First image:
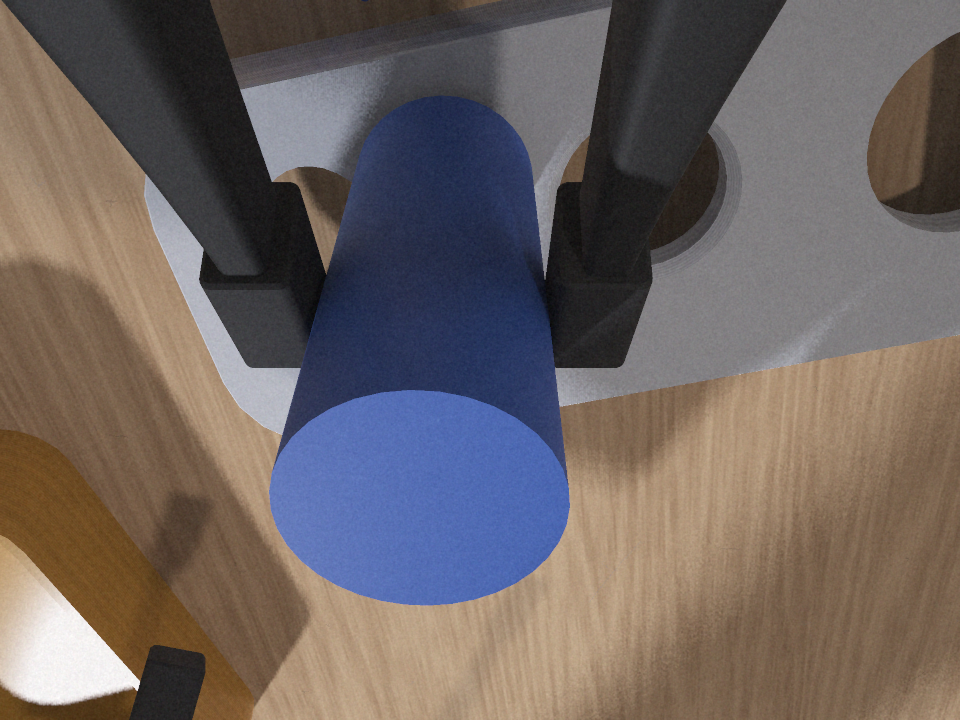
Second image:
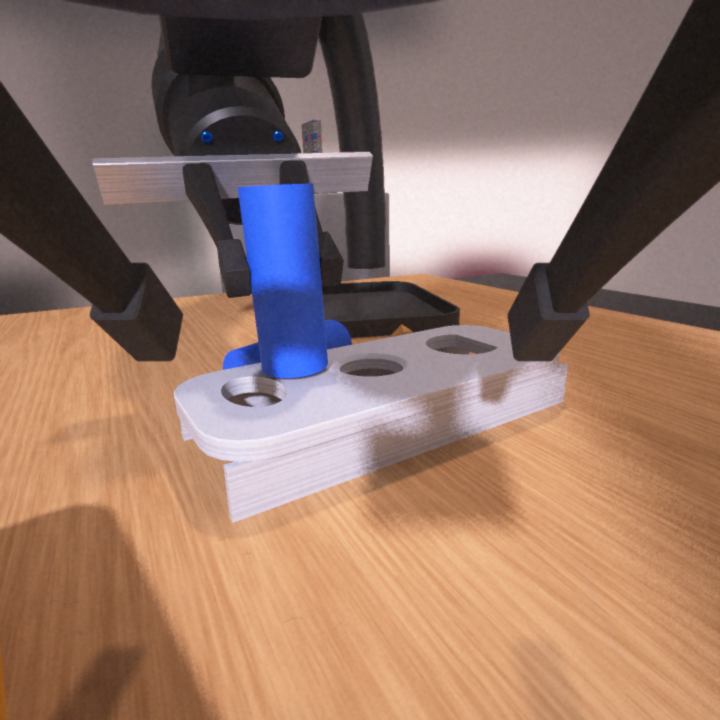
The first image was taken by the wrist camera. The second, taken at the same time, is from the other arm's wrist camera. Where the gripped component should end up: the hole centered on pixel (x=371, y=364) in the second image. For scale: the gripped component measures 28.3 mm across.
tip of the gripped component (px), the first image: (444, 181)
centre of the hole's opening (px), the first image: (644, 198)
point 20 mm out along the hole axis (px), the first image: (670, 255)
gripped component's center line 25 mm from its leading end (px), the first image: (439, 258)
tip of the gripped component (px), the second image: (295, 365)
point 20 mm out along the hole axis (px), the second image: (370, 320)
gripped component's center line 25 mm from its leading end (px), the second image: (289, 308)
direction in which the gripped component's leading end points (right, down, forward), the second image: [0.05, 0.94, 0.33]
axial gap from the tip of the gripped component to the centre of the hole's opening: 2.6 mm
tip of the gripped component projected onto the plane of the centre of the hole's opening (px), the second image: (295, 371)
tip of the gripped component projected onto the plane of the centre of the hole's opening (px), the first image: (444, 175)

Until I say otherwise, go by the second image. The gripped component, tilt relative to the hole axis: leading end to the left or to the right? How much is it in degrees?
2° right

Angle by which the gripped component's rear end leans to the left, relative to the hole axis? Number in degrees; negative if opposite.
2

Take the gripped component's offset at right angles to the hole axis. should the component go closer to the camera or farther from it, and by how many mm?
farther from the camera, 5.4 mm

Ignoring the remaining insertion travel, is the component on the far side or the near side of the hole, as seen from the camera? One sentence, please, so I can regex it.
It is on the near side.

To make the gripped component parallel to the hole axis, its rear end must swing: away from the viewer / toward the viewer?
away

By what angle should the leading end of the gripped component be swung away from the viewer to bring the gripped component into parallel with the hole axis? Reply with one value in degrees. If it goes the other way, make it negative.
-2

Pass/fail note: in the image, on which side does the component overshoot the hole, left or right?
Left
